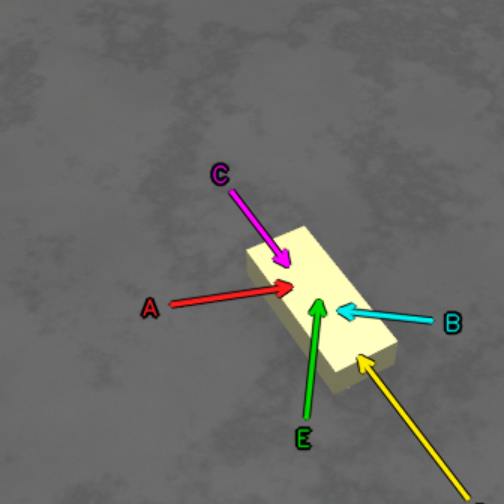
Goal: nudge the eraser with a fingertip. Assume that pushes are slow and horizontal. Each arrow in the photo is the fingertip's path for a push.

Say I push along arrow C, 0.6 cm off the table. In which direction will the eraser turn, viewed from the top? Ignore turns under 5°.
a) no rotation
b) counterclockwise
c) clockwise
a
